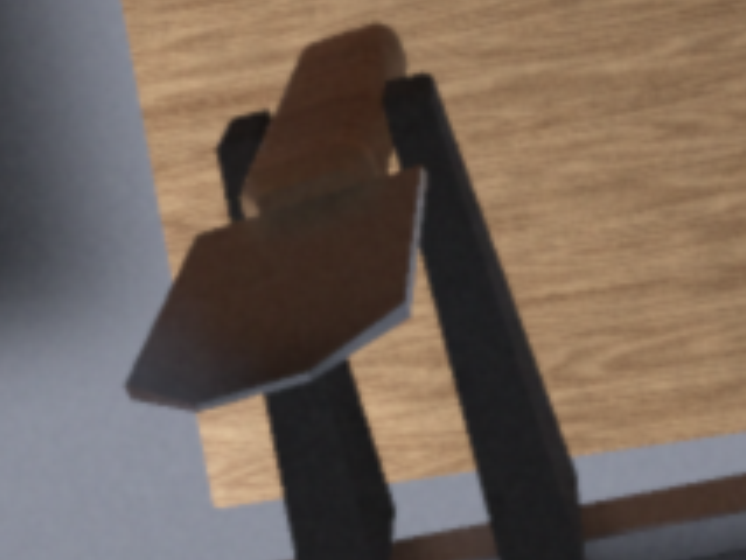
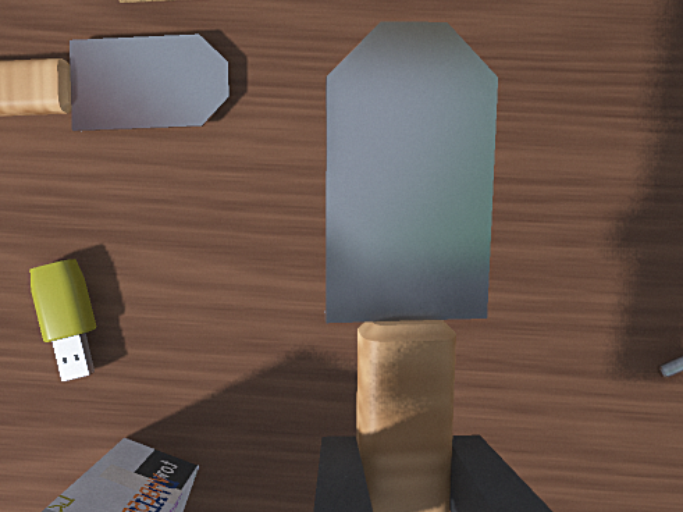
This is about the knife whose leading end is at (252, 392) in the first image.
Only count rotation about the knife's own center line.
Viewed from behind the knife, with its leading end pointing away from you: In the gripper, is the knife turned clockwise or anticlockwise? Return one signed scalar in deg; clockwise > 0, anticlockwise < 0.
+4

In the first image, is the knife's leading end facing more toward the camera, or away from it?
toward

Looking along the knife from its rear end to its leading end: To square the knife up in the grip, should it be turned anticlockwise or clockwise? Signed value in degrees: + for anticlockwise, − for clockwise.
+4

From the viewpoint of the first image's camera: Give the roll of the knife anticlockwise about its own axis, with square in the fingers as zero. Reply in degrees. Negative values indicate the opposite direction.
+4
